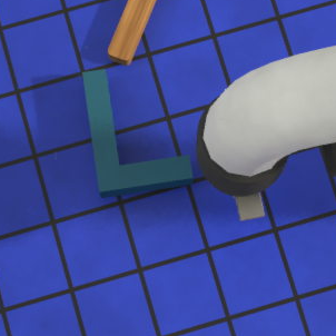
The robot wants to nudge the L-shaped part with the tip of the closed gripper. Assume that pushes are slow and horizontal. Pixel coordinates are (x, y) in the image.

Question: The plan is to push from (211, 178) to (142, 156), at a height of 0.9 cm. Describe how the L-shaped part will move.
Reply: It slides along with almost no turn.
